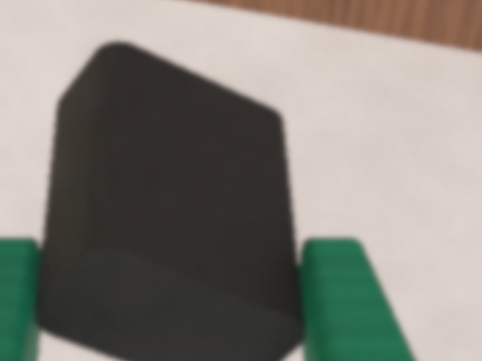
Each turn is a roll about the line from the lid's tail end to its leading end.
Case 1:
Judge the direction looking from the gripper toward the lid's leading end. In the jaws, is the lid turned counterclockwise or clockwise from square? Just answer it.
Clockwise

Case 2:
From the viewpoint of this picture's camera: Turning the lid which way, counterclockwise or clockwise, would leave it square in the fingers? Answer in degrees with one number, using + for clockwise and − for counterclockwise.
-31

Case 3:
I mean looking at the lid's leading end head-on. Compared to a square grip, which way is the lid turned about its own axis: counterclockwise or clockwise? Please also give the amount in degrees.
Counterclockwise, 31°
